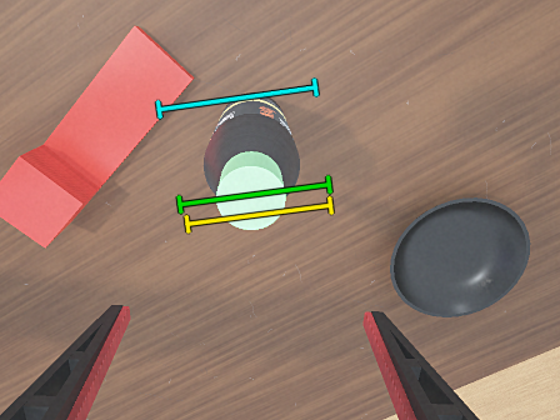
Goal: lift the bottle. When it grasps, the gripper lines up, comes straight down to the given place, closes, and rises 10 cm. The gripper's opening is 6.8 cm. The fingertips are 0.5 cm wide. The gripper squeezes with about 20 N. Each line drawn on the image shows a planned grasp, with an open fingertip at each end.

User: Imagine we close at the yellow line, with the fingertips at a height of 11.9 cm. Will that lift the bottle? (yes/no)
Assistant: no
